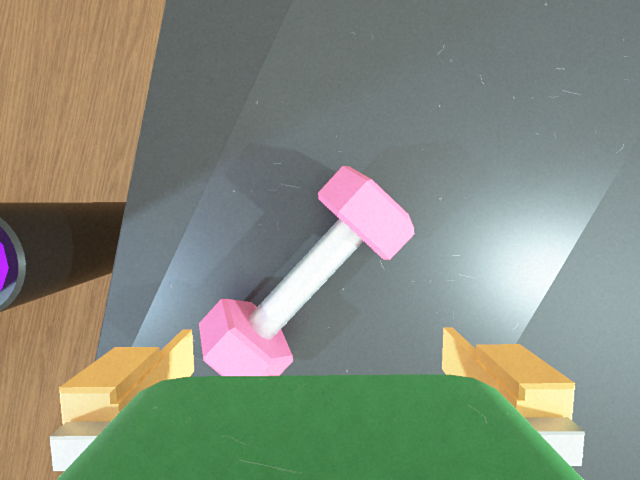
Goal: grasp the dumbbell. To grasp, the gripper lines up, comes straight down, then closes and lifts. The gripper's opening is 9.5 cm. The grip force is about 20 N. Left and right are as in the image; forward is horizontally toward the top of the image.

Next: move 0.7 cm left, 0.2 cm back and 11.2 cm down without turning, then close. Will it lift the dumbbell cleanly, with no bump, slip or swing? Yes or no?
No
